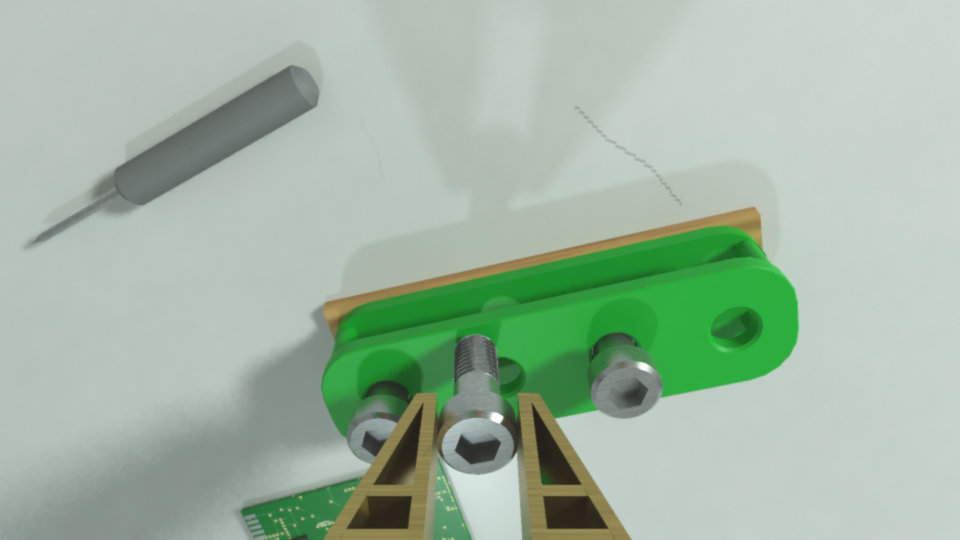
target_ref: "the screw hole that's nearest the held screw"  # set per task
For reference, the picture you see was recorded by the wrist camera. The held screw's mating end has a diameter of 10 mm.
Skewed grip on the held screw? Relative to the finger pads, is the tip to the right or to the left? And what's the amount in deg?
Left, 1 degree
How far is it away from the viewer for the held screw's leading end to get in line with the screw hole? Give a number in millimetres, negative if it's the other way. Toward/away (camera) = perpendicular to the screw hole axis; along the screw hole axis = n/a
9.5
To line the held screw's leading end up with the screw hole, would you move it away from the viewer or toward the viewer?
Away
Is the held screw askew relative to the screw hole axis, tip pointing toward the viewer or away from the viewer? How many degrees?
Away, 1 degree
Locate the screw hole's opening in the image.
[499, 378]
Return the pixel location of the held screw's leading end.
[475, 351]
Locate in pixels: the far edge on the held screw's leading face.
[476, 369]
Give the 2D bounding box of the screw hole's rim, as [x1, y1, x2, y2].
[476, 359, 522, 396]
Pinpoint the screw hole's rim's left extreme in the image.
[476, 378]
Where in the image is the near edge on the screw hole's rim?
[499, 359]
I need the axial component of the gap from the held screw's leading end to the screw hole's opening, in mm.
2.7 mm
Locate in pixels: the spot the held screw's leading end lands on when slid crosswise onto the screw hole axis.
[499, 385]
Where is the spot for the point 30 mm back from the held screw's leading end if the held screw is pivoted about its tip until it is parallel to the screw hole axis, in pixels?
[476, 438]
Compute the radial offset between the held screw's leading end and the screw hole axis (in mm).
10.9 mm
